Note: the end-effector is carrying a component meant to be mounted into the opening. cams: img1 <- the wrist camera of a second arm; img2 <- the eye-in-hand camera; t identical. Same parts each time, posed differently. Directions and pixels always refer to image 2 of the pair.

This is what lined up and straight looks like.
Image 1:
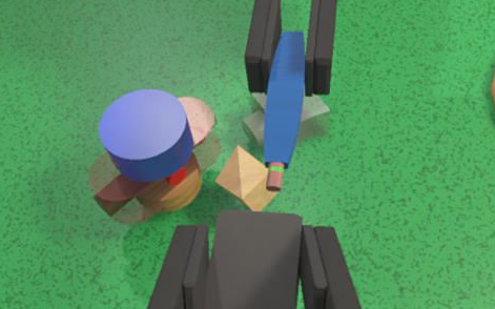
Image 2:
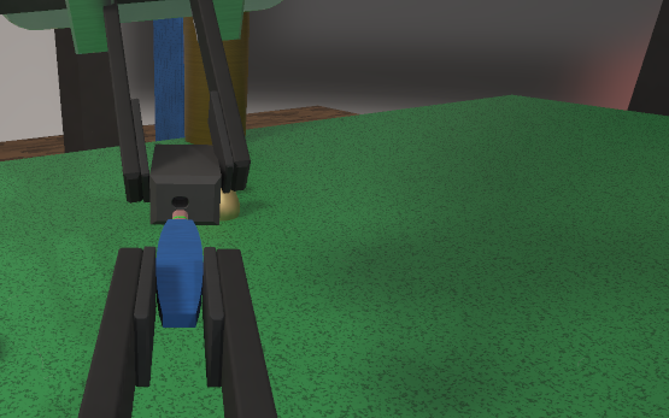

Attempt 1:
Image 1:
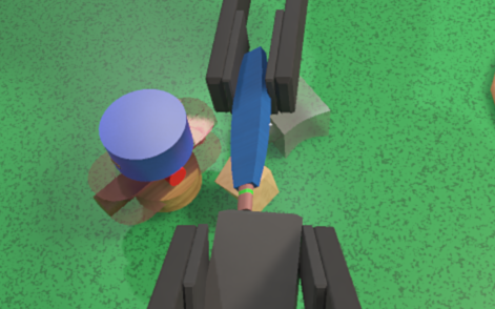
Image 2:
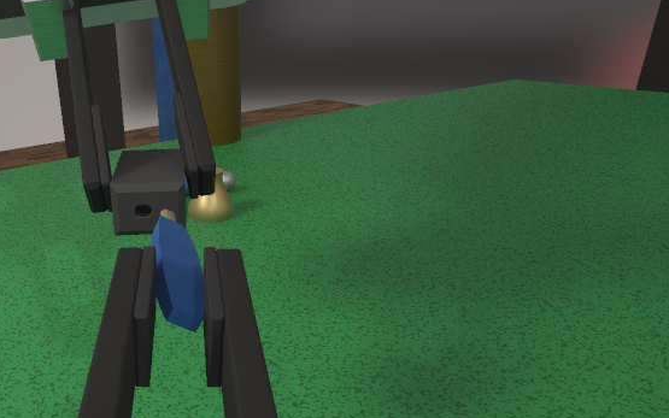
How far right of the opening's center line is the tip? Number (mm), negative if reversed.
+6.1
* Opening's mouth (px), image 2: [143, 211]

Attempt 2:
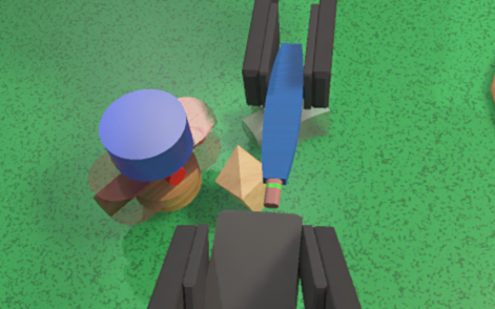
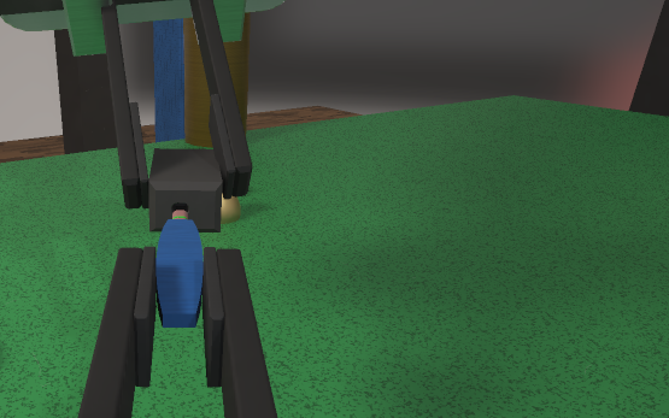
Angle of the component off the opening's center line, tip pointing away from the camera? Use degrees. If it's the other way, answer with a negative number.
0
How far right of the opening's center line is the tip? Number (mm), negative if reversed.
0.0
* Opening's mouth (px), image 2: [180, 209]

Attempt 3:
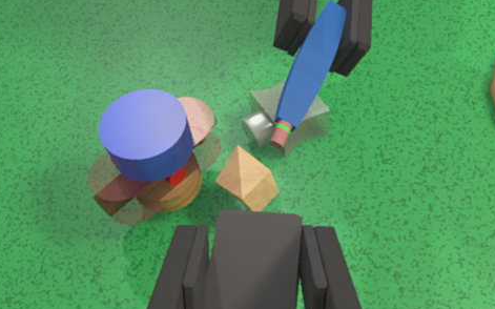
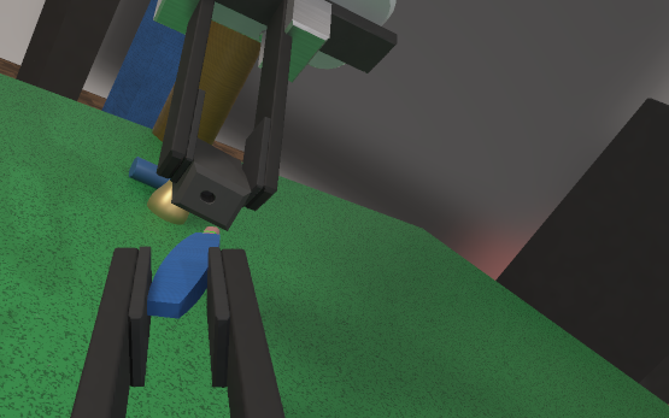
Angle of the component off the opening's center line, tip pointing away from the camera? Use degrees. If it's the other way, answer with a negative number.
+8
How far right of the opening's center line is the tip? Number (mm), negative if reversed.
+0.1
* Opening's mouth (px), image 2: [207, 197]
